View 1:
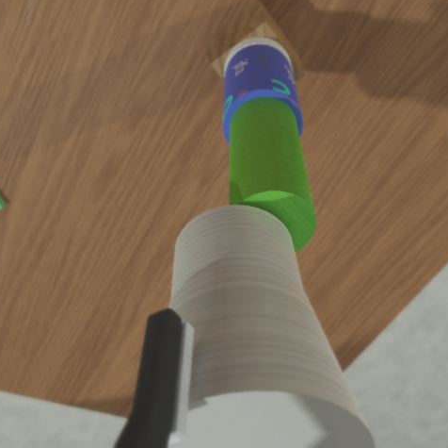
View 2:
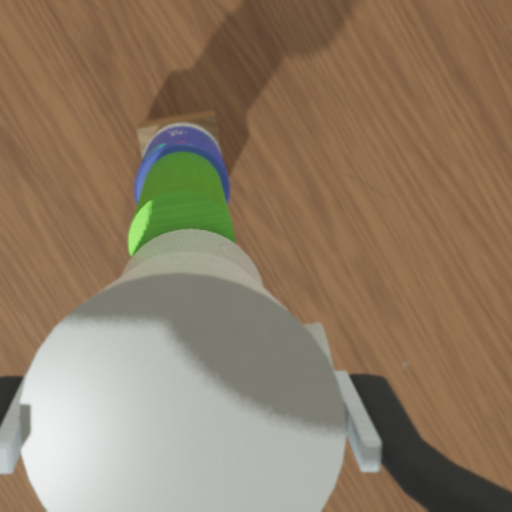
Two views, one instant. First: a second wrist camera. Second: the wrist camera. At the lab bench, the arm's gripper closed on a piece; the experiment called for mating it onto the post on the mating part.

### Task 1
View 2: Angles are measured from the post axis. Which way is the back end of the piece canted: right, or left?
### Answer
It's canted left.
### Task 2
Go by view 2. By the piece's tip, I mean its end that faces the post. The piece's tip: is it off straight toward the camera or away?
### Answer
Away, by 4°.
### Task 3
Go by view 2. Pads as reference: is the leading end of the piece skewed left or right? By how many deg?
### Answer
right, 2 degrees
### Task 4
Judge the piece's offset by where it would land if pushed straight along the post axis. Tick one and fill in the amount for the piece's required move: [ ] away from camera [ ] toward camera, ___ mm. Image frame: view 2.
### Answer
Toward camera, 12 mm
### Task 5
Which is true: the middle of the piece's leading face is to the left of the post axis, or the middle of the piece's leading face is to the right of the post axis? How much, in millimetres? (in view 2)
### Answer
right, 2 mm
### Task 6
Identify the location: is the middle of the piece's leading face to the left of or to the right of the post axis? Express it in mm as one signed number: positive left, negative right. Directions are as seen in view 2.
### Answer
-2
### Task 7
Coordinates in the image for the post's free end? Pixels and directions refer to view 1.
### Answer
(272, 226)
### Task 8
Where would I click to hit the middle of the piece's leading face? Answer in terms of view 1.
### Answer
(234, 253)
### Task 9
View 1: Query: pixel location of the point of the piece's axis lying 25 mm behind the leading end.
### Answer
(239, 324)
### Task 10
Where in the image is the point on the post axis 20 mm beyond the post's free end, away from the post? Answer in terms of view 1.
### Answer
(277, 282)
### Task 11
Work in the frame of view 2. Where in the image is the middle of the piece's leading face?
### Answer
(190, 300)
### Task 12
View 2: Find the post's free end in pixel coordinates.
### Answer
(182, 242)
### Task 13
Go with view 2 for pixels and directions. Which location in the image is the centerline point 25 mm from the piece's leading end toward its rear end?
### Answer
(187, 343)
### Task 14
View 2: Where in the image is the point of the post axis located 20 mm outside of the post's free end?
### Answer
(181, 273)
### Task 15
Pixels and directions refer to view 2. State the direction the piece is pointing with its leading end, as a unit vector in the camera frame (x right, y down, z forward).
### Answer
[0.04, -0.15, 0.99]
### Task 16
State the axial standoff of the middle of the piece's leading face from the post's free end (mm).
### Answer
2 mm
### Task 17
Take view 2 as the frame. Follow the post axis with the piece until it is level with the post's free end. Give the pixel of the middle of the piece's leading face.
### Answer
(190, 297)
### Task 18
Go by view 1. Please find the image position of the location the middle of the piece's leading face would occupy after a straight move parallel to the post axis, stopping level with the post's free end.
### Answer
(234, 247)
